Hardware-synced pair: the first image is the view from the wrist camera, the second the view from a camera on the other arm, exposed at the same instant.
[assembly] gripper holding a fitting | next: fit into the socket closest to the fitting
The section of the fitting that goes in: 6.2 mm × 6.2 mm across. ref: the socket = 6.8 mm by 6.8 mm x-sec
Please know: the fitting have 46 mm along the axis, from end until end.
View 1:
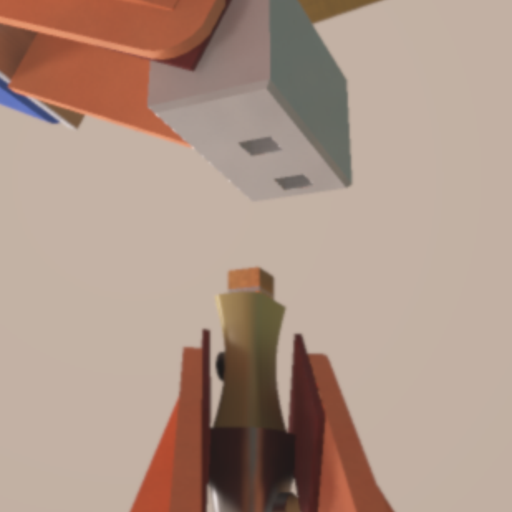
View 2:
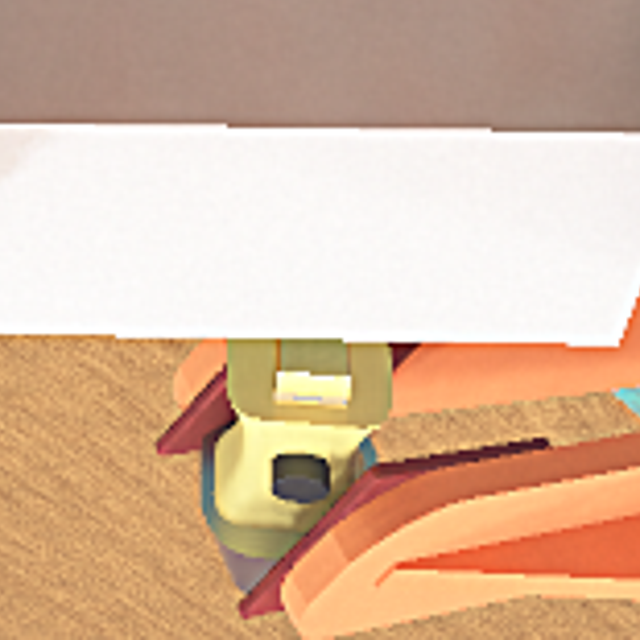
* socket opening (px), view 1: [260, 146]
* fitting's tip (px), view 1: [251, 272]
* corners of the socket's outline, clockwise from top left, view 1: [238, 142], [270, 136], [282, 150], [251, 156]
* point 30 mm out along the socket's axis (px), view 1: [260, 289]
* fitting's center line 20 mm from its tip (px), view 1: [250, 383]
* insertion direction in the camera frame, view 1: [0.06, -0.91, 0.40]
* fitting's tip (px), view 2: [314, 341]
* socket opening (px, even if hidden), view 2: [285, 167]
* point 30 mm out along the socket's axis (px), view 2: [260, 349]
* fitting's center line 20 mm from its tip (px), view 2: [296, 442]
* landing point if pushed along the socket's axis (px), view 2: [344, 169]
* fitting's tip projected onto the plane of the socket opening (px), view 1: [251, 137]

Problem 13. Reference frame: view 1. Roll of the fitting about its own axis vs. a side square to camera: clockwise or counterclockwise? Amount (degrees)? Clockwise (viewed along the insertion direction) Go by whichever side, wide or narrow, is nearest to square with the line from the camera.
26° counterclockwise

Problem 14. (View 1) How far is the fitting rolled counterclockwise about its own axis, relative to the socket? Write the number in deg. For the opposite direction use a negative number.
4

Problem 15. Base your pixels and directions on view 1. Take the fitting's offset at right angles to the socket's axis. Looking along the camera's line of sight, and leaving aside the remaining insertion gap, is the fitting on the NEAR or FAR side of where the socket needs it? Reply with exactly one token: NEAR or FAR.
NEAR

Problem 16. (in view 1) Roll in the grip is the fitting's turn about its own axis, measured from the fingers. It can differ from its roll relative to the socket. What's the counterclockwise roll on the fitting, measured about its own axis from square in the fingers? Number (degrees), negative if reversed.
31

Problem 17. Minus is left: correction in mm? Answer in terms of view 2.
-4.4 mm

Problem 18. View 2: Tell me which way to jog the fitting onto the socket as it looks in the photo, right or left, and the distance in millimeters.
Left, 4.4 millimeters

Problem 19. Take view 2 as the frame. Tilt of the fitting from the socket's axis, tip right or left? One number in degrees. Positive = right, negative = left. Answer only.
0
